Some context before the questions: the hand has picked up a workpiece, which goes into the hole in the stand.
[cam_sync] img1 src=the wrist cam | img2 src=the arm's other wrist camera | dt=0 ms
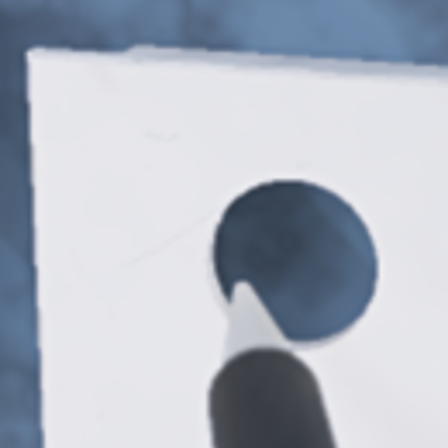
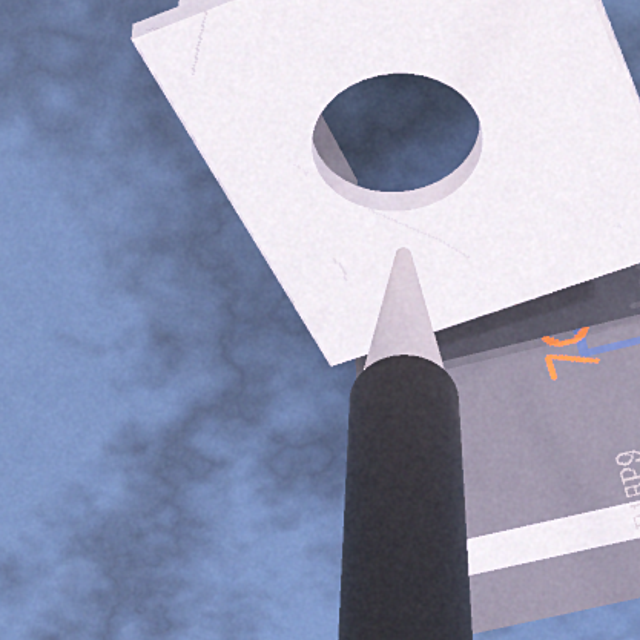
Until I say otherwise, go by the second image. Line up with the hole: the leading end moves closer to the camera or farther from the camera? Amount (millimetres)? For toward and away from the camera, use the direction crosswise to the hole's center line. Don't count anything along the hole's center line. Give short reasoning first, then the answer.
The second image: leading end at (403, 254), hole at (397, 144)
The first image: leading end at (242, 291), hole at (291, 267)
Let g be the gap along the axis, d the offset away from the second image's camera, and s the offset to the right in the second image
s ≈ -0.3 mm
In the second image it looks 8.6 mm out along the axis: 0.6 g + 0.8 d = 8.6
In the first image it looks -2.2 mm across the axis (right is positive): -0.98 d + 0.19 s = -2.2
Solving: g = 11.4 mm, d = 2.2 mm
=> closer, 2.2 mm

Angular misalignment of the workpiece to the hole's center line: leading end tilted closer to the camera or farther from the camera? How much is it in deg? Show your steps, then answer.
If it were straight, the workpiece would be seen about 40° from end-on
It's seen about 27° from end-on
Its back end leans 40 - 27 = 13° closer to the camera, so its leading end points farther from the camera
=> farther, 13°

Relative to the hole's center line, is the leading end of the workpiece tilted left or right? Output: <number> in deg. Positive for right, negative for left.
2

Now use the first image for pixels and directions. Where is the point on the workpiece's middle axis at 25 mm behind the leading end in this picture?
(268, 418)

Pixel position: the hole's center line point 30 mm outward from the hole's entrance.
(220, 383)

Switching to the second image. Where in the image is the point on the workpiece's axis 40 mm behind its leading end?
(404, 560)

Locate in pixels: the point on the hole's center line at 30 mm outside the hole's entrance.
(421, 402)

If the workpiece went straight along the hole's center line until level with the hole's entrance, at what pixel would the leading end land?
(395, 165)

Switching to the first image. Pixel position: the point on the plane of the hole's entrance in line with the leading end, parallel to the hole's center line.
(268, 253)
